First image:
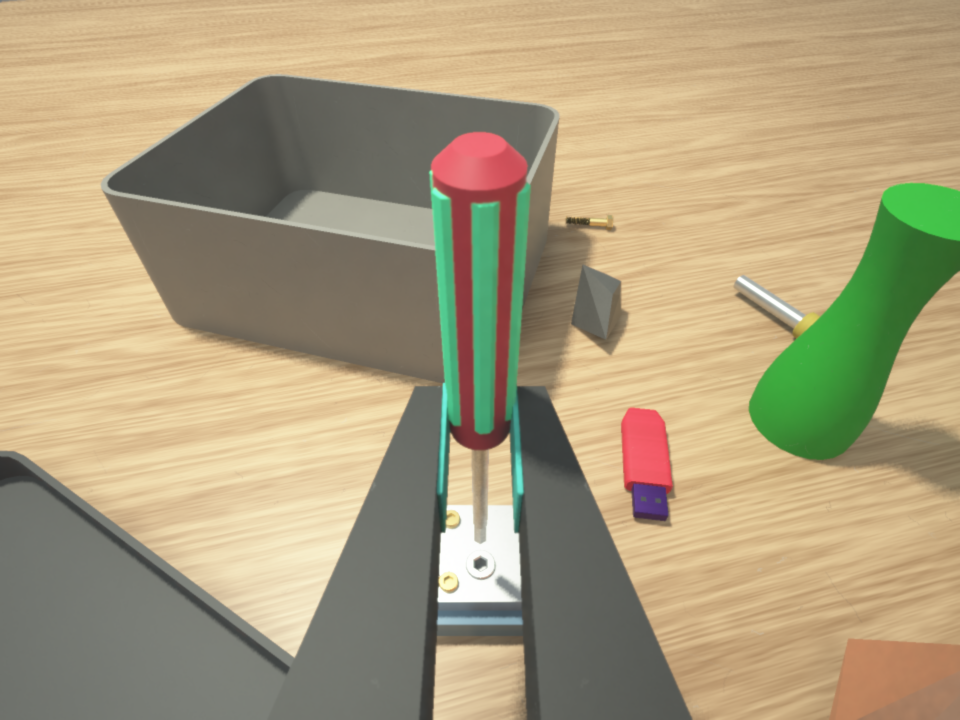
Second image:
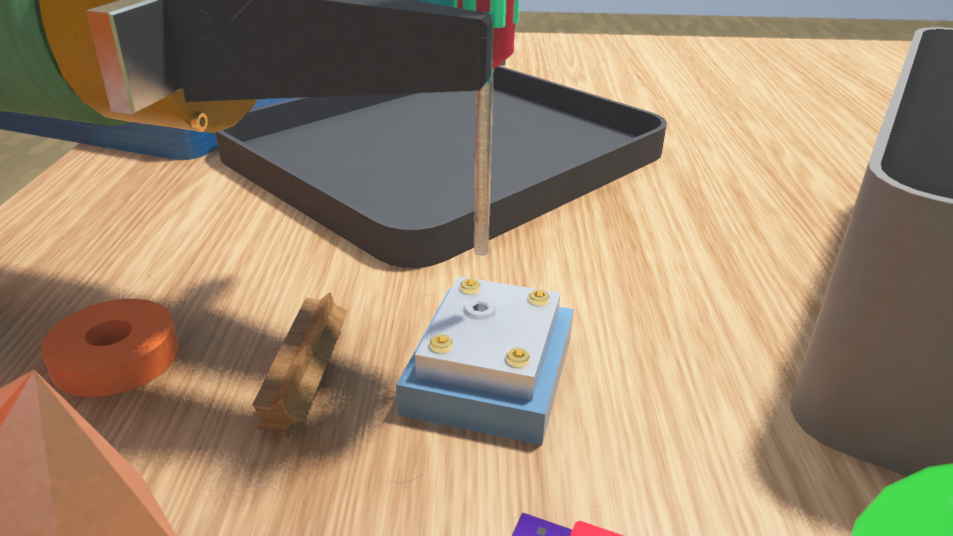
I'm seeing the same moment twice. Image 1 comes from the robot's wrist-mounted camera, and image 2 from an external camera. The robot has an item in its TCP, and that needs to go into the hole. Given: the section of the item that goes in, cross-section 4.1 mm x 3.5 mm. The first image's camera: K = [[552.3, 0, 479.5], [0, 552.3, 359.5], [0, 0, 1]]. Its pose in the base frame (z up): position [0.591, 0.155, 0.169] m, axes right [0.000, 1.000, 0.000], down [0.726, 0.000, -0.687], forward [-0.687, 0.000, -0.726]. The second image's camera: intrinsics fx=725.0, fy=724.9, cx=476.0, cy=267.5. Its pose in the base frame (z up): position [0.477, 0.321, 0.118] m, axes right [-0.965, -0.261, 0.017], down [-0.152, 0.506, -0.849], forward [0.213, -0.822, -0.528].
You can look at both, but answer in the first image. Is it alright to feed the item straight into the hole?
Yes. It's lined up and straight, so push it straight in.
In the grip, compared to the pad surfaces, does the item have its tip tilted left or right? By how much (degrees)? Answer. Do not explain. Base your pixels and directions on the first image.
0 degrees
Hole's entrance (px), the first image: (480, 563)
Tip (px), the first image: (480, 538)
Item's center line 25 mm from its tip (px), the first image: (480, 494)
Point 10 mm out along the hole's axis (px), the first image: (480, 549)
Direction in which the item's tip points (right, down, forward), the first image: [0.00, 0.69, 0.73]
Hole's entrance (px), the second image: (480, 306)
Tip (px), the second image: (481, 252)
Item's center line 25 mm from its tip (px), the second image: (482, 168)
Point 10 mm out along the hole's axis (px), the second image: (480, 276)
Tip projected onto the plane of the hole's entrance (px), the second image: (479, 306)
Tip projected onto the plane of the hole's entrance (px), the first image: (480, 563)
